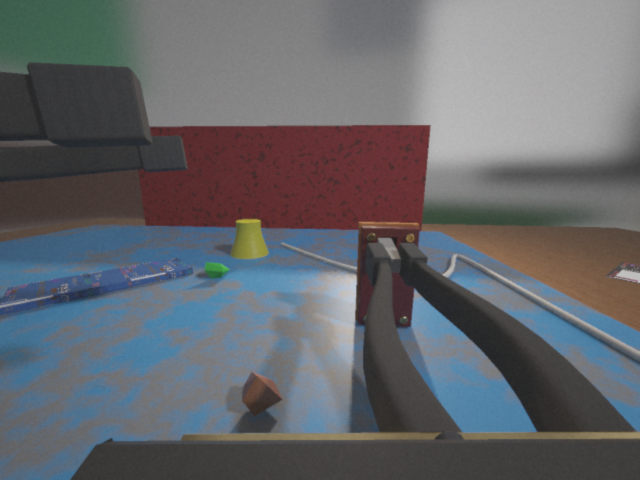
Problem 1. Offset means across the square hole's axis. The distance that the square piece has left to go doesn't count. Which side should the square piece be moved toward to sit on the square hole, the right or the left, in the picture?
right

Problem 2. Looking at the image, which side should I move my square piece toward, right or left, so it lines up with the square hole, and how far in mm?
Right, 3.5 mm

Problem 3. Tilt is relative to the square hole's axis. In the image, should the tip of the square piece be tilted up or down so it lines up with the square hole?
down

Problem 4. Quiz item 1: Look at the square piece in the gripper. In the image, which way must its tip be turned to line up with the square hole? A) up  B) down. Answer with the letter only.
B

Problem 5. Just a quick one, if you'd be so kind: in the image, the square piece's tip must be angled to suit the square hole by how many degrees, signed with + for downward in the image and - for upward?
+10°
